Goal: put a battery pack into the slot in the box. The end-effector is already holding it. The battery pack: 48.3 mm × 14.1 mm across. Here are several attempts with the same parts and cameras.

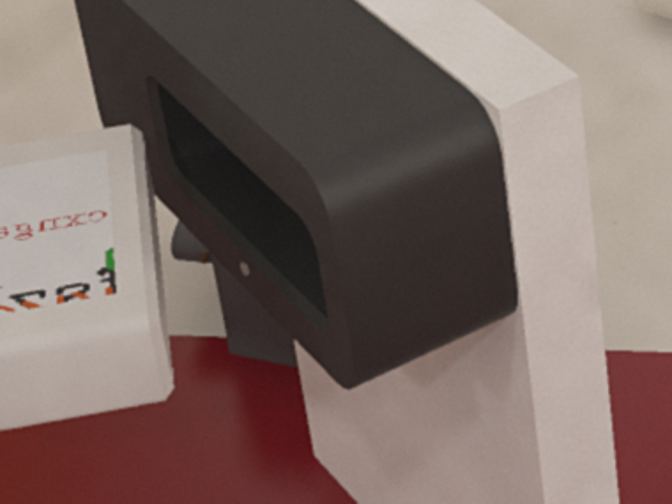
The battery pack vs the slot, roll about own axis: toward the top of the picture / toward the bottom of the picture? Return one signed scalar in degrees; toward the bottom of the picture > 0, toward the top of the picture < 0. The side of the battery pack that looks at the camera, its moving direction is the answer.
1

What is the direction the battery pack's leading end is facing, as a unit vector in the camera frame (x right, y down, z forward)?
[0.98, -0.17, 0.13]

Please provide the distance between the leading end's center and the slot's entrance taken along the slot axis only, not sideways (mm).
14.4 mm

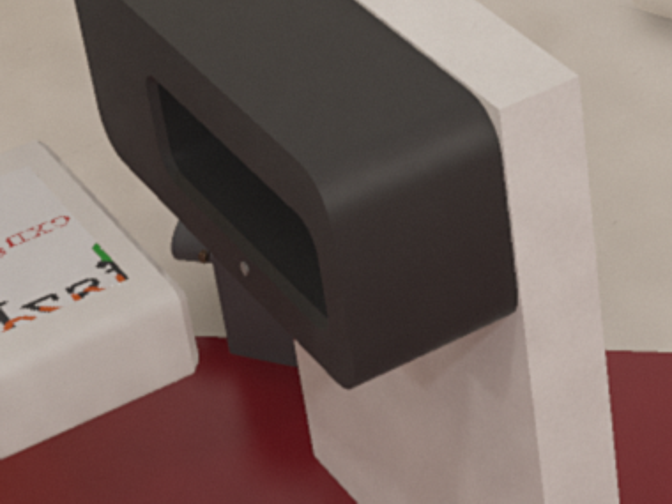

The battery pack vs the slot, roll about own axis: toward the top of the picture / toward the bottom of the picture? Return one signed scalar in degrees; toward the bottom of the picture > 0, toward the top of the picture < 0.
0

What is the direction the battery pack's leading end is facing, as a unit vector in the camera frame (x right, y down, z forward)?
[0.83, -0.35, 0.43]

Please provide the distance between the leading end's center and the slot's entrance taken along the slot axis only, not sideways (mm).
17.7 mm

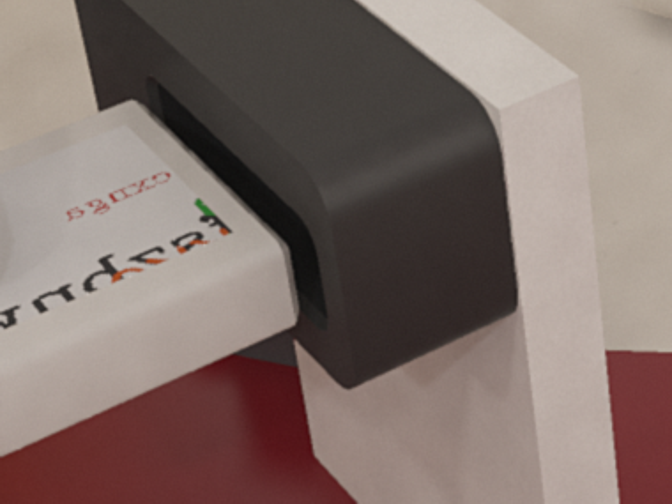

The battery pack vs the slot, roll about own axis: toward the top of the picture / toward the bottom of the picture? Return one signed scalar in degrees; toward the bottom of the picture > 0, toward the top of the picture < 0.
0

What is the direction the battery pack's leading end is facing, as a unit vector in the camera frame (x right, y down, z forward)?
[0.83, -0.35, 0.43]

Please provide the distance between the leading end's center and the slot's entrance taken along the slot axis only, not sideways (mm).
2.4 mm

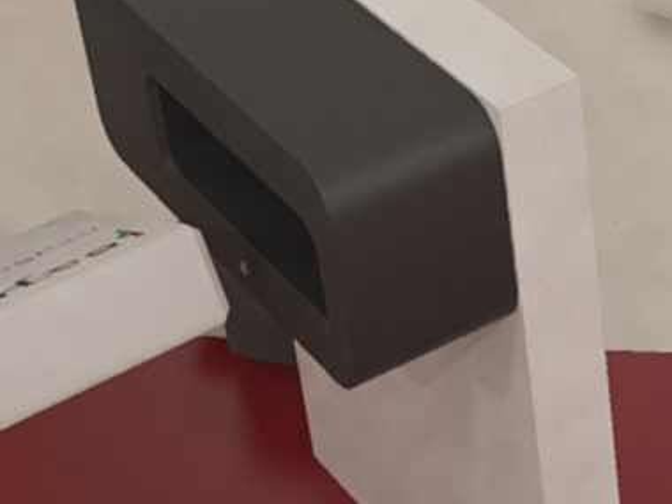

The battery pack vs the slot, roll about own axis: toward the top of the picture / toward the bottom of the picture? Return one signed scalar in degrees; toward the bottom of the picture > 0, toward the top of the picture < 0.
-25

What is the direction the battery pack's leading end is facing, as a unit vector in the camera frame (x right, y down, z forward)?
[0.81, -0.37, 0.46]

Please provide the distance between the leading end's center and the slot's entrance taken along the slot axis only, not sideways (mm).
14.1 mm

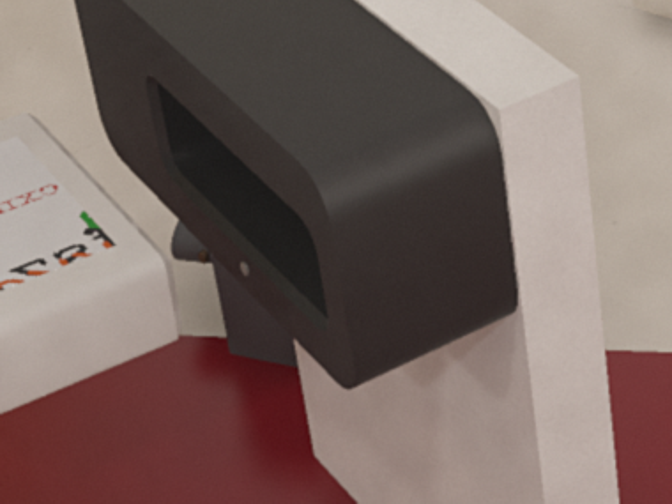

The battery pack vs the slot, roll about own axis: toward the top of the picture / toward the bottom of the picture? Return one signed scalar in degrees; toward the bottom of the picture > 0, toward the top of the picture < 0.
0

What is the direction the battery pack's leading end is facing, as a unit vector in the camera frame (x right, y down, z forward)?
[0.83, -0.33, 0.45]

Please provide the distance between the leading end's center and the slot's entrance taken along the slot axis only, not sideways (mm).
16.2 mm

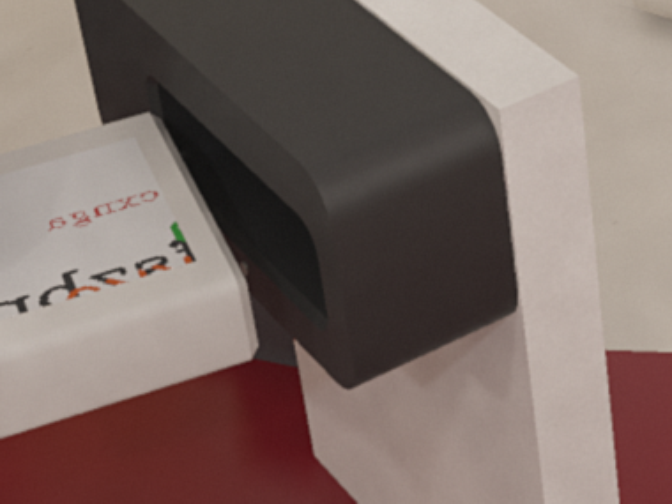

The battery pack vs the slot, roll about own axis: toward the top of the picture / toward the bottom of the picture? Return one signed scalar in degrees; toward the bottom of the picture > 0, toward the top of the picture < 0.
0

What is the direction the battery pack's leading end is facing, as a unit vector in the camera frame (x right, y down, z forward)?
[0.92, -0.27, 0.29]

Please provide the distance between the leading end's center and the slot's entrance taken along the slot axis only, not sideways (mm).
4.4 mm

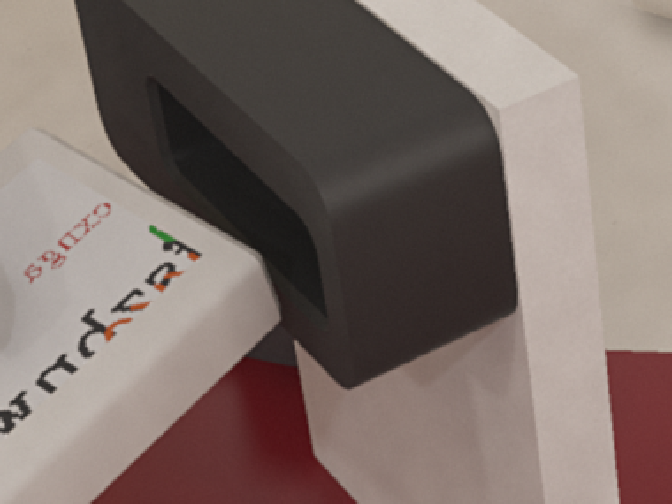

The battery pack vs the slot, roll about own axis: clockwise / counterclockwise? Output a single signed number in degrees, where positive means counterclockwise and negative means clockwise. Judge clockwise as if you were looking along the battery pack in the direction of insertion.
-6

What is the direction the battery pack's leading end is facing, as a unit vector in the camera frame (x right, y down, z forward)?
[0.63, -0.61, 0.48]

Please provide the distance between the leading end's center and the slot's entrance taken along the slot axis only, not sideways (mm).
10.1 mm

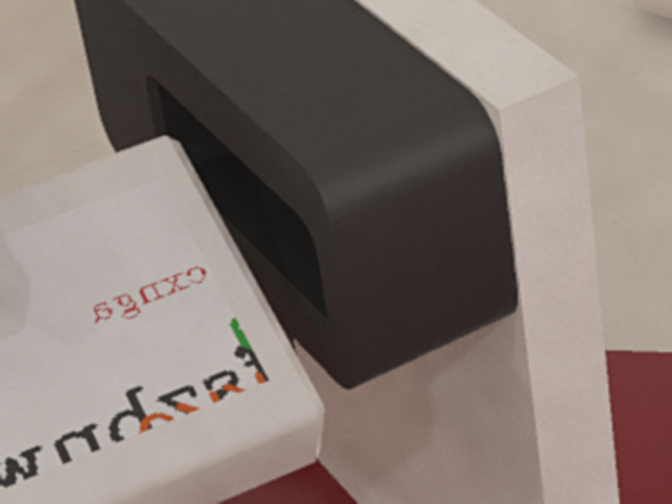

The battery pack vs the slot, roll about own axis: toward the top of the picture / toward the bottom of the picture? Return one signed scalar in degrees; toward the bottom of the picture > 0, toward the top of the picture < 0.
24

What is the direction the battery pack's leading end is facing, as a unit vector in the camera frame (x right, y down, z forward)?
[0.86, -0.32, 0.38]

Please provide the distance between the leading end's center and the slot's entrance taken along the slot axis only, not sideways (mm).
8.4 mm
